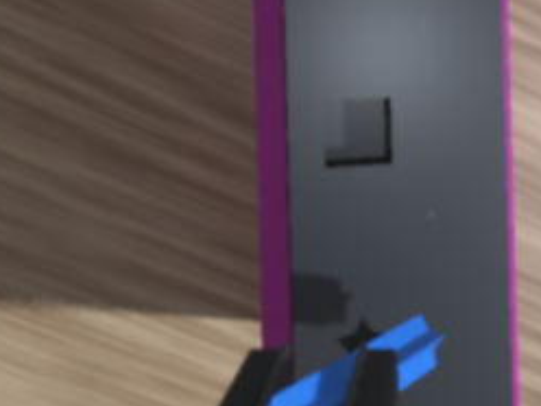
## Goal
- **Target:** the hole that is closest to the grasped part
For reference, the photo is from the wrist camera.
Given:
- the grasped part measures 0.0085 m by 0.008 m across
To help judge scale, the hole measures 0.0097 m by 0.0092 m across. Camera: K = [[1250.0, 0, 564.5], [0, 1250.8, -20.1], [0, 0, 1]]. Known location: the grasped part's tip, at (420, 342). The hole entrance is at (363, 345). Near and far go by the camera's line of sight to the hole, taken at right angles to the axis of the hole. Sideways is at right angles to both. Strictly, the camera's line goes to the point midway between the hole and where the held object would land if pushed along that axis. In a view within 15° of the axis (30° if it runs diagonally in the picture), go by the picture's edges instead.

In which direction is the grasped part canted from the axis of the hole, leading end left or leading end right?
Right

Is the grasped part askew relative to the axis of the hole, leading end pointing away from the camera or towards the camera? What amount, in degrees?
14.0 deg away

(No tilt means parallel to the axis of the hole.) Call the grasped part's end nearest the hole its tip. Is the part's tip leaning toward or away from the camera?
It's leaning away from the camera.

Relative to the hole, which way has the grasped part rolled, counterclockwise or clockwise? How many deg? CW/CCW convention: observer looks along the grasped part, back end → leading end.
1.8 deg clockwise

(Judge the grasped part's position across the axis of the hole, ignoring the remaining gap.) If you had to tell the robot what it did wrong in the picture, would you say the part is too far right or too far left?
I'd say it's too far right.

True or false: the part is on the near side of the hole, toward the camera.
True
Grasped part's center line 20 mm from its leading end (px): (377, 369)
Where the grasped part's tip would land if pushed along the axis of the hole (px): (406, 314)
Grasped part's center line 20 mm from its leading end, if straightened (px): (438, 378)
